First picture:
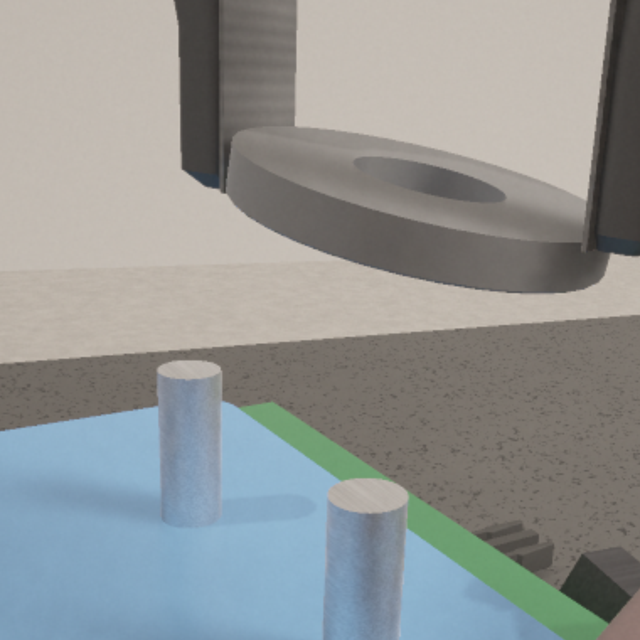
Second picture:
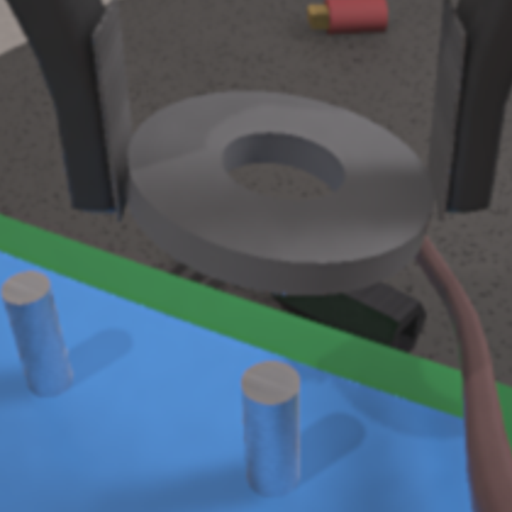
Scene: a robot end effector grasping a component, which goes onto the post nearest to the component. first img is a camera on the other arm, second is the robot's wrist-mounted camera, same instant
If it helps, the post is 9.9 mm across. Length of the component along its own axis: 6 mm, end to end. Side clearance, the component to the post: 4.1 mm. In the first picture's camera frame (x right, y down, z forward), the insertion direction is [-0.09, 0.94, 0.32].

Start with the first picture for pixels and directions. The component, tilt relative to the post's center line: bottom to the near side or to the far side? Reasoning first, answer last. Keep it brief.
If it were straight, the component would be seen about 80° from end-on
It's seen about 77° from end-on
Its rear end leans 80 - 77 = 3° to the near side, so its bottom points to the far side
Final answer: Far side
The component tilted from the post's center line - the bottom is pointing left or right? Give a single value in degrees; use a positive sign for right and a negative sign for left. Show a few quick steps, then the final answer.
Bottom at [420, 225]
10 mm back along its center line: [438, 140]
If it were straight, that would be at [425, 138]
The difference has a component of 12.8 px right
At about 8.81 px/mm, that's 12.8 / 8.81 = 1.5 mm
Its rear end leans asin(1.5 / 10) = 9° that way, so its bottom points left
Final answer: -9
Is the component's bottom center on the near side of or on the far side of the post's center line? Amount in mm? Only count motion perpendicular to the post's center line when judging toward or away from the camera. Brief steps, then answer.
The first picture: bottom at [420, 225], post at [368, 494]
The second picture: bottom at [277, 196], post at [270, 382]
Let g be the gap along the axis, d the offset away from the first picture's camera, and s the offset to the right in the first picture
s ≈ 4.4 mm
In the first picture it looks 31.6 mm out along the axis: 0.9 g + 0.43 d - 0.01 s = 31.6
In the second picture it looks 1.7 mm across the axis (right is positive): -0.44 d + 0.9 s = 1.7
Solving: g = 32.7 mm, d = 5.1 mm
Final answer: Far side, 5.1 mm
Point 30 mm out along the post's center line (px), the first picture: [380, 254]
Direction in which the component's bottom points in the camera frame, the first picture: [-0.23, 0.90, 0.37]
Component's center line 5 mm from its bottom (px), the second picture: [282, 167]
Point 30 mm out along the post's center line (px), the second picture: [266, 237]
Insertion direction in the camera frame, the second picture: [0.00, 0.79, 0.61]
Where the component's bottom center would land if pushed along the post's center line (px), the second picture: [279, 354]
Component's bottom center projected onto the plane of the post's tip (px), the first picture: [404, 479]
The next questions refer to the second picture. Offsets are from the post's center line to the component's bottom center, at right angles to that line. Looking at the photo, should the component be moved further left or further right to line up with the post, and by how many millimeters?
Further left, 1.7 mm
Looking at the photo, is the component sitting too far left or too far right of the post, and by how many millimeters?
Too far right, 1.7 mm
